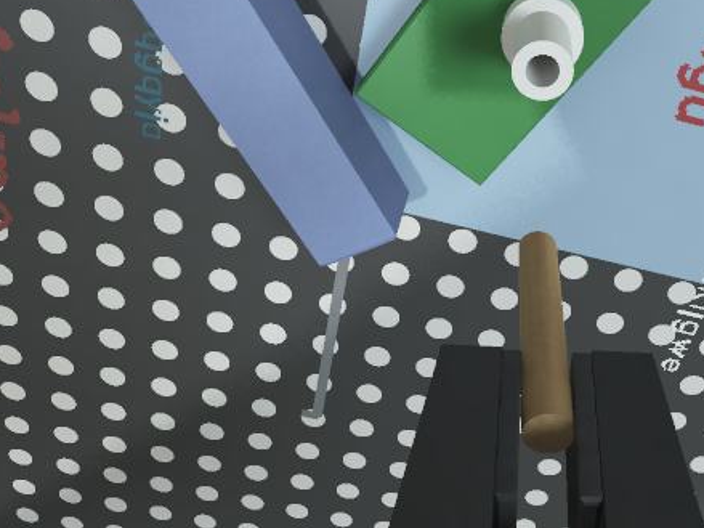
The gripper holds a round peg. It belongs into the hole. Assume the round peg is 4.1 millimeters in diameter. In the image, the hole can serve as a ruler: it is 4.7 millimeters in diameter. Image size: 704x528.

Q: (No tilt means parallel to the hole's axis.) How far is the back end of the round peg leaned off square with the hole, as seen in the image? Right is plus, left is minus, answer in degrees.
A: 2°
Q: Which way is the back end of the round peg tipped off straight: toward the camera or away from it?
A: The back end is tipped toward the camera.
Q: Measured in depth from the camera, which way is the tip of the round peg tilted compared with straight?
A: Away from the camera
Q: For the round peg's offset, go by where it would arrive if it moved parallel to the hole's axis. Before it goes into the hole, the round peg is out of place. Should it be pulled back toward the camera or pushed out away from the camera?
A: Pulled back
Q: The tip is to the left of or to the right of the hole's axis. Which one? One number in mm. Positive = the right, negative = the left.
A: -0.6
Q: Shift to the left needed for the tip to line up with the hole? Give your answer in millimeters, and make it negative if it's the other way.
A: -0.6
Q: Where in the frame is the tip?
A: [537, 247]
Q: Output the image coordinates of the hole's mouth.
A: [542, 71]
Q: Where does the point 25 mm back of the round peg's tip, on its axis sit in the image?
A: [546, 408]
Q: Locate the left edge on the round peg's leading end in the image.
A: [518, 248]
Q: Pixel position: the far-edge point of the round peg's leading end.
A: [537, 263]
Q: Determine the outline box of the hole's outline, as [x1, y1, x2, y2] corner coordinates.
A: [525, 54, 559, 87]
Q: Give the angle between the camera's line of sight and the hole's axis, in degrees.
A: 20°
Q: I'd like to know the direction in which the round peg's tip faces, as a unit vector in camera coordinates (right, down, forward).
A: [0.00, -0.49, 0.87]
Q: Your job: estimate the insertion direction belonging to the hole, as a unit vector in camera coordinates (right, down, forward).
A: [0.04, -0.53, 0.85]
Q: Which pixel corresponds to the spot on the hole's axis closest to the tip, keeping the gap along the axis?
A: [543, 178]
